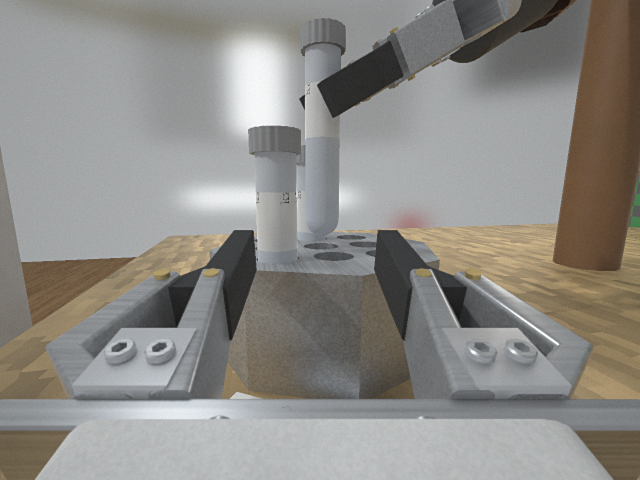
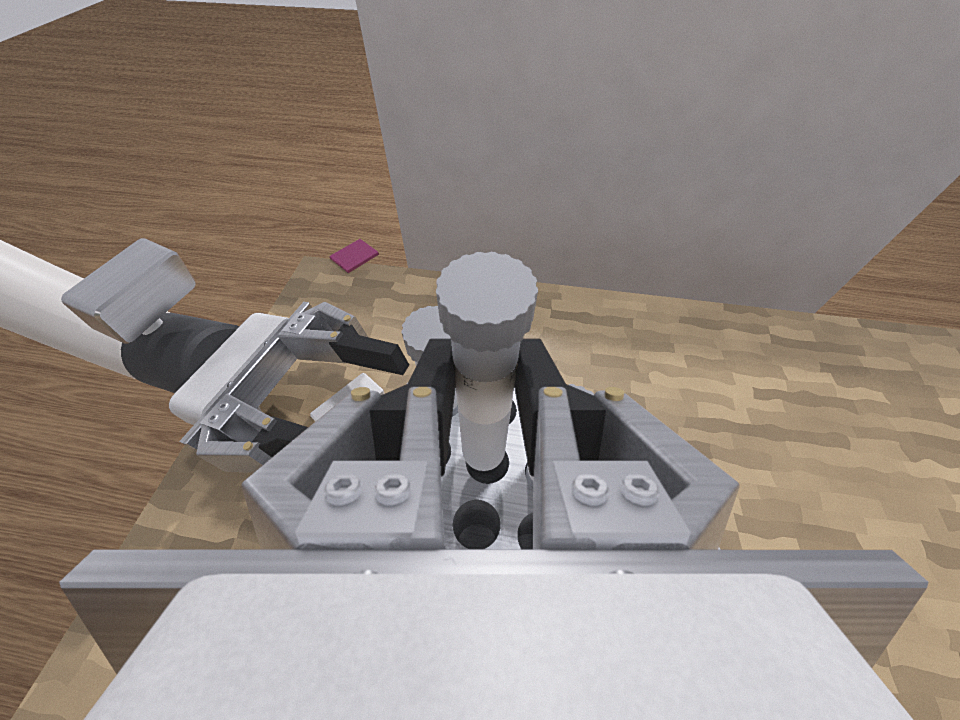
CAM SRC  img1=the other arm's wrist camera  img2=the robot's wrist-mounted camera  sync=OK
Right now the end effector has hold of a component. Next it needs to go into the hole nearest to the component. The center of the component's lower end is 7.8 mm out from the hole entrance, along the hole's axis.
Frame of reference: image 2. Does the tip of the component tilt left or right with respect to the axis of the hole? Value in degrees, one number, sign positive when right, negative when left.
0
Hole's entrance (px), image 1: (321, 246)
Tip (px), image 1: (322, 235)
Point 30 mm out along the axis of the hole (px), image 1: (321, 201)
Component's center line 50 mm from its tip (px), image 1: (322, 158)
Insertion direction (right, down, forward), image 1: [0.00, 0.98, 0.19]
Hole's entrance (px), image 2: (487, 461)
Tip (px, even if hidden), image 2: (483, 456)
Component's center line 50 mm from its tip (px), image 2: (484, 412)
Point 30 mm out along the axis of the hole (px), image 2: (488, 439)
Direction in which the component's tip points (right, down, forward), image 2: [0.00, 0.57, 0.82]
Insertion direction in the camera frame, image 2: [0.00, 0.57, 0.82]
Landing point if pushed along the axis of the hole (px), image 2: (483, 461)
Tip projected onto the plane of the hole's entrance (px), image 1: (322, 246)
